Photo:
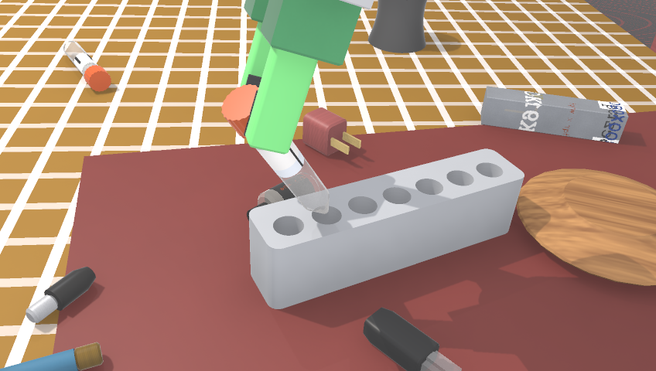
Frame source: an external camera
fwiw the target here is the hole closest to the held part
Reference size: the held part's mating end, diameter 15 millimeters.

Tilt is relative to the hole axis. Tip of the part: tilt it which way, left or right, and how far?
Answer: 23.2° to the left
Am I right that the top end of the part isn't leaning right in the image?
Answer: Yes
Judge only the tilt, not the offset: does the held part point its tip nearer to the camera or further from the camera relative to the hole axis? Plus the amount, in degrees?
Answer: further, 22.8°
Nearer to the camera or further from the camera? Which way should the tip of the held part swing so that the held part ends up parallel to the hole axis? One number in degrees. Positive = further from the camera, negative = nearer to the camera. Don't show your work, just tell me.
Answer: -22.8
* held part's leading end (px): (325, 210)
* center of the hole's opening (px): (326, 215)
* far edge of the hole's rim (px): (327, 205)
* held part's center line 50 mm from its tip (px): (285, 159)
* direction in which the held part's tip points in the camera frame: [0.36, 0.51, 0.78]
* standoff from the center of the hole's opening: 3 mm
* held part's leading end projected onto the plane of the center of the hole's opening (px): (324, 215)
